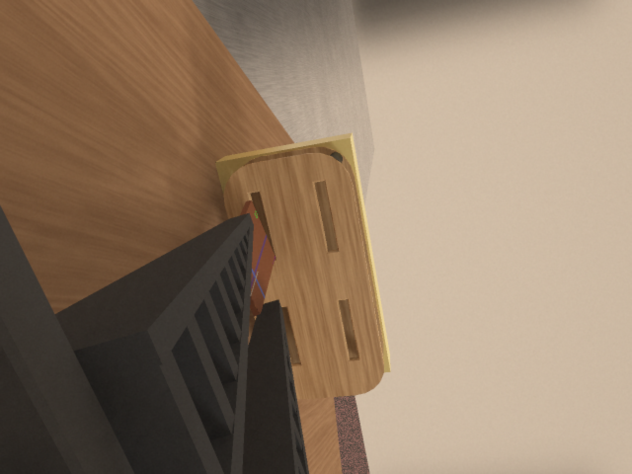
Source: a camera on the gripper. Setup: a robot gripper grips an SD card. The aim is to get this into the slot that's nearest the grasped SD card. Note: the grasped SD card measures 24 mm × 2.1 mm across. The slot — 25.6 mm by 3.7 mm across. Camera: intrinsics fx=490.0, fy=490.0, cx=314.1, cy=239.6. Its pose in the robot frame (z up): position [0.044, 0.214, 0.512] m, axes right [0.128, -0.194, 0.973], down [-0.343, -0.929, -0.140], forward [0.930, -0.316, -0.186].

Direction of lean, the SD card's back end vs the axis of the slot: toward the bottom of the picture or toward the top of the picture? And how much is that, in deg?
Down, 12 degrees
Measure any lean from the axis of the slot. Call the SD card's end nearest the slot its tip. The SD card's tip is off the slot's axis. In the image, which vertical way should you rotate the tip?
Down
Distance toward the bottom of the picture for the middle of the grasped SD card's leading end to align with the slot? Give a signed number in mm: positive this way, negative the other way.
0
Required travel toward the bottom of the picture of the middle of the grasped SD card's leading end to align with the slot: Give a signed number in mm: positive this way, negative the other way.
0
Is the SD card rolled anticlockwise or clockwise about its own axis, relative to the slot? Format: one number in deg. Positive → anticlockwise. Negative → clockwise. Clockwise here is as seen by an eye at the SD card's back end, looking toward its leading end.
5
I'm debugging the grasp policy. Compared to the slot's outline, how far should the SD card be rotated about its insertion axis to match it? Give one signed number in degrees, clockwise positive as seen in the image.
5°
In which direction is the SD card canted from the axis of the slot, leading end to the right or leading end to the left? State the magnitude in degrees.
Left, 3 degrees
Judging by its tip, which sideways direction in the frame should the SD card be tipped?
Right
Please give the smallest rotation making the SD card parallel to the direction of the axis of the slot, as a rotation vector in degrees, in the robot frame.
[0, 0, -12]
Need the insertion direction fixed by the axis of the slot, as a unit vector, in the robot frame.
[1.00, 0.00, 0.00]
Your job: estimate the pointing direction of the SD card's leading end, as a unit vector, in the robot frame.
[0.98, 0.22, 0.00]
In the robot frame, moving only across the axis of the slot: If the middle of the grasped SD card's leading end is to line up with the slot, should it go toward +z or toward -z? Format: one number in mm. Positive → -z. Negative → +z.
0
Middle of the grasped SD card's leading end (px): (261, 229)
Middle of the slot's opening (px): (262, 227)
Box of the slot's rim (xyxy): [248, 191, 275, 260]
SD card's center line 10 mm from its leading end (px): (256, 245)
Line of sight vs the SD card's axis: 33 degrees
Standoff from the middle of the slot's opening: 3 mm
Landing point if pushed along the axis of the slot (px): (262, 227)
